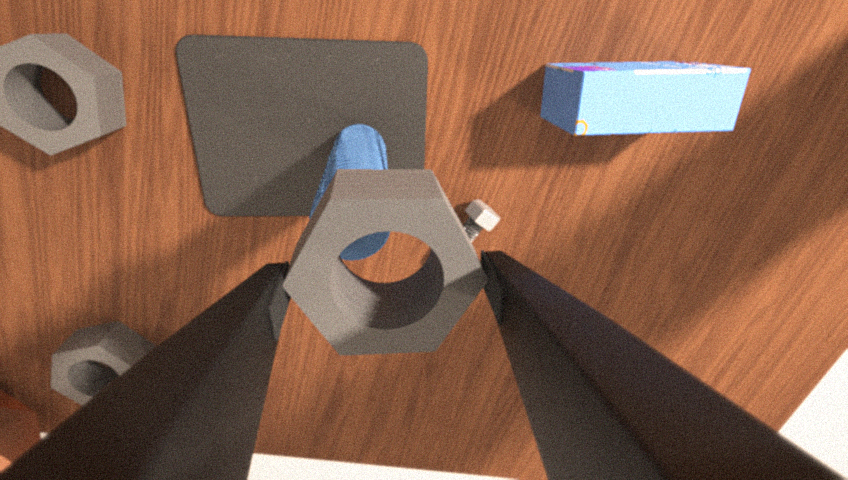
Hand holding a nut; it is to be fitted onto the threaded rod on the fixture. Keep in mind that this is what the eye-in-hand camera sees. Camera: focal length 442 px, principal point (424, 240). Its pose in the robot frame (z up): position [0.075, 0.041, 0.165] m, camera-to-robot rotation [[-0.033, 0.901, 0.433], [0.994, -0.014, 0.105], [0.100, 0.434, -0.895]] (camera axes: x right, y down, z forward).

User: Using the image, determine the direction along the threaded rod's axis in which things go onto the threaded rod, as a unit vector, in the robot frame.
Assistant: [0.00, 0.00, -1.00]
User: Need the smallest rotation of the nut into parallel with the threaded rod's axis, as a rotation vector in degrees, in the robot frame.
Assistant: [0, 0, 0]
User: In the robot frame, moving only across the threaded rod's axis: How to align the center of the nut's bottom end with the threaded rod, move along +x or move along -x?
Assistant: +x
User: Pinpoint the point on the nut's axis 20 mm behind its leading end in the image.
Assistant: (387, 282)
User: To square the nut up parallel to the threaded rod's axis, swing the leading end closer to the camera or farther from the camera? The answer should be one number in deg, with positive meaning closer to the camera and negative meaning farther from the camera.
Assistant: 0
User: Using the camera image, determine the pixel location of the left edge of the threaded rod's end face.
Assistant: (311, 224)
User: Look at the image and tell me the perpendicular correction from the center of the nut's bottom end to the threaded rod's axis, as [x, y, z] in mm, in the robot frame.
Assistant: [1.8, -9.5, 0.0]
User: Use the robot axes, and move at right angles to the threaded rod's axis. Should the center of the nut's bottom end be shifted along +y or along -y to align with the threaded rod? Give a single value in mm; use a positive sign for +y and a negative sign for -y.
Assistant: -10
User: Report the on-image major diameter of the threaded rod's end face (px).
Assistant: 77 px
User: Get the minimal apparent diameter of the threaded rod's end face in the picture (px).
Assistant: 69 px
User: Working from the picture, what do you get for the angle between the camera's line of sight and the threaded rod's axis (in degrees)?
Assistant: 24°
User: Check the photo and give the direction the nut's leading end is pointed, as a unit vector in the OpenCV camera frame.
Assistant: [-0.11, -0.43, 0.89]
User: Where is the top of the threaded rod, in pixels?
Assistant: (350, 225)
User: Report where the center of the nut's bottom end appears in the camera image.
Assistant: (385, 241)
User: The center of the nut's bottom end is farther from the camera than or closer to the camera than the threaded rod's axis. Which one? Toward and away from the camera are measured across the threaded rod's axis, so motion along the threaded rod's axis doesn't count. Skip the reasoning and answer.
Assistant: Closer
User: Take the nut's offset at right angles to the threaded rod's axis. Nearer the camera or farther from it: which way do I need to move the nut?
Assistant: Farther from it.
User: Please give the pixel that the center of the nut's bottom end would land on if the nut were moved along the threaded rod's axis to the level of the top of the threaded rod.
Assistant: (384, 219)
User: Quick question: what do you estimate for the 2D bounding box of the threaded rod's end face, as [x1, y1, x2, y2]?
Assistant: [311, 190, 388, 259]
